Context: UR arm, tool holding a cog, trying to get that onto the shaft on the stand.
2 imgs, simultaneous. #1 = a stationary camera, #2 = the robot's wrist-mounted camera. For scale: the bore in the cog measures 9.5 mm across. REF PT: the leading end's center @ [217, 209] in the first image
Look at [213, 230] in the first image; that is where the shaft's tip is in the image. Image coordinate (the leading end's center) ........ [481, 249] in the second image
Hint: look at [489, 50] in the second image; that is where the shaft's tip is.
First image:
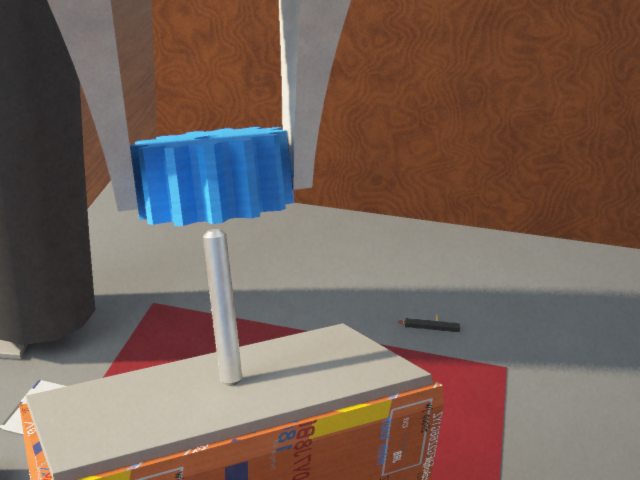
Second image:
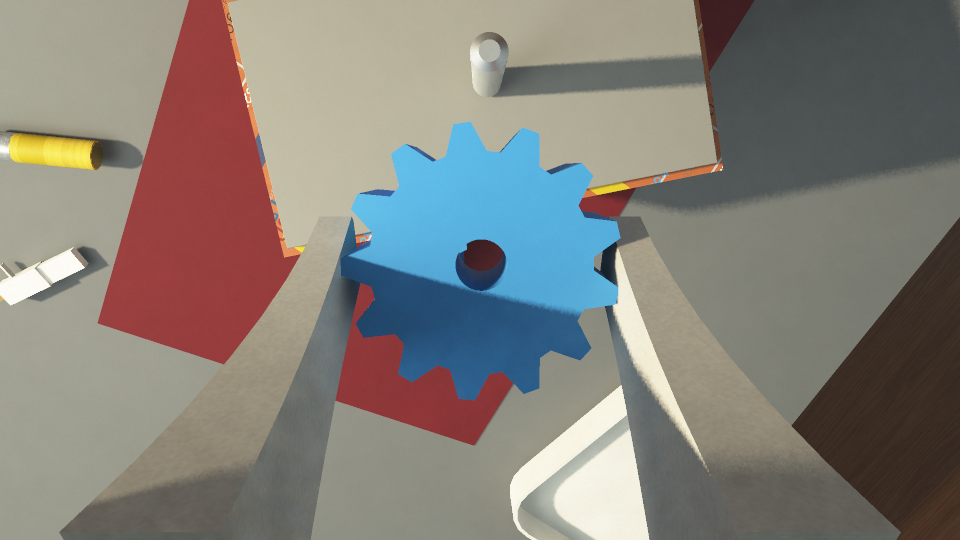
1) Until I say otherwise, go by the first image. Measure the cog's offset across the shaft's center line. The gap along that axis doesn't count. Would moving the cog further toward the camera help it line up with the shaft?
No
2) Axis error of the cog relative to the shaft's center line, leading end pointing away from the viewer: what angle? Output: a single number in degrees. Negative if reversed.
0
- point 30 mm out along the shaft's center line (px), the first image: [204, 152]
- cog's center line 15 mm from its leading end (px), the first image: [211, 164]
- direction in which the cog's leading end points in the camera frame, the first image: [0.09, 0.97, 0.22]
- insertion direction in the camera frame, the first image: [0.09, 0.97, 0.22]
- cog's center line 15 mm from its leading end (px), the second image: [481, 258]
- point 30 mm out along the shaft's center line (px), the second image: [491, 23]
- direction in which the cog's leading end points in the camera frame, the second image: [0.00, -0.15, 0.99]
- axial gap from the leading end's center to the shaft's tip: 15.8 mm
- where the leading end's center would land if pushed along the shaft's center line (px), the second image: [481, 241]
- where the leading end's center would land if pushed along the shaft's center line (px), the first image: [222, 255]
